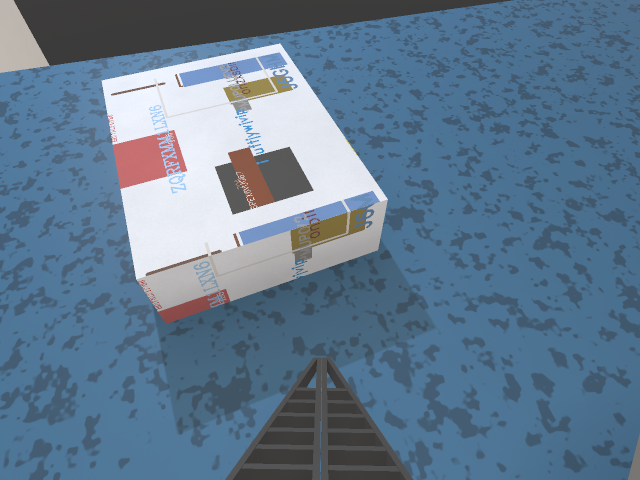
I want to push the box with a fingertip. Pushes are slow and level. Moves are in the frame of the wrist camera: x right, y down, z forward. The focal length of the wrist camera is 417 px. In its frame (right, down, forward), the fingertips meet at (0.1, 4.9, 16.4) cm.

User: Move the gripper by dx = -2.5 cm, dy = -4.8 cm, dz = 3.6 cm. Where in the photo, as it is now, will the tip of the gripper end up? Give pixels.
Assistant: (268, 240)

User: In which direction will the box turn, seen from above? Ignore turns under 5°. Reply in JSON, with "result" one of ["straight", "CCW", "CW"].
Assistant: {"result": "straight"}

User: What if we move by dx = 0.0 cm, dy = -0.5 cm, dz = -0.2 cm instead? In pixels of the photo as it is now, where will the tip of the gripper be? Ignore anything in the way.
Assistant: (321, 351)

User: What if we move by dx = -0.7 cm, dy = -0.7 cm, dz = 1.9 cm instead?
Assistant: (305, 334)
